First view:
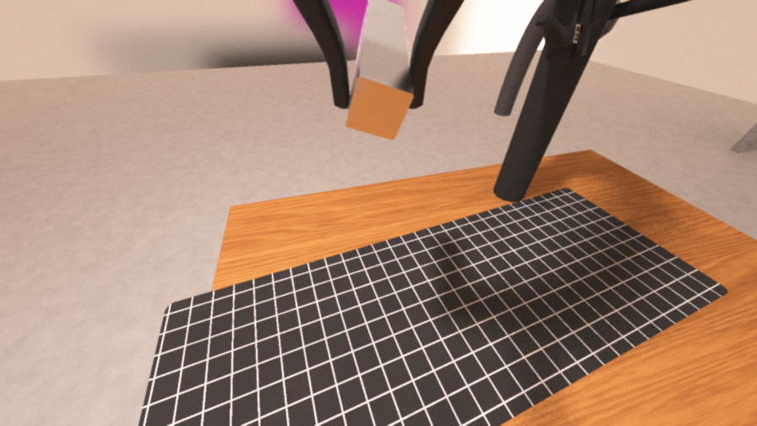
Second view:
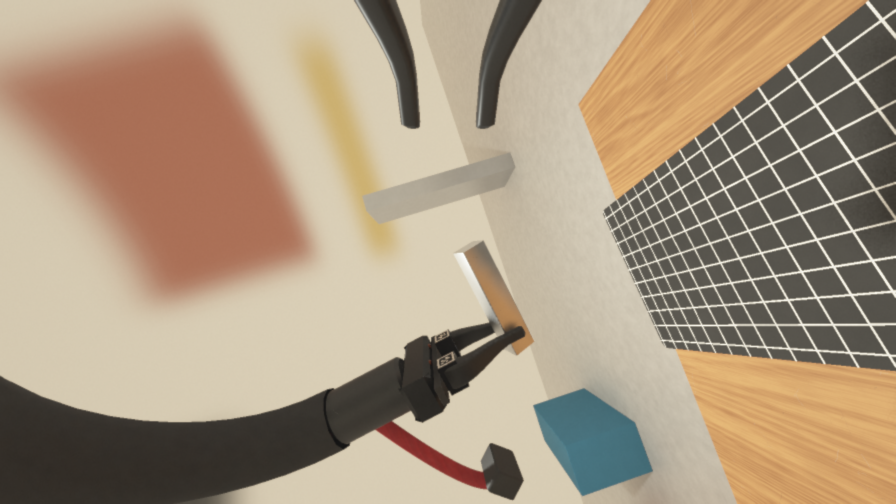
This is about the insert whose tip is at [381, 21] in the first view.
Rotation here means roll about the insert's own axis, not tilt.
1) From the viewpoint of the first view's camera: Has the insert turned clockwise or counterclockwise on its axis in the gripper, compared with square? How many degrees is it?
18 degrees clockwise

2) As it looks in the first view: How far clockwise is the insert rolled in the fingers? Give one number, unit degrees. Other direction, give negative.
+18

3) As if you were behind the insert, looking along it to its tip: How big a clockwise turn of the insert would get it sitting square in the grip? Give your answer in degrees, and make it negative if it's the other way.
-18
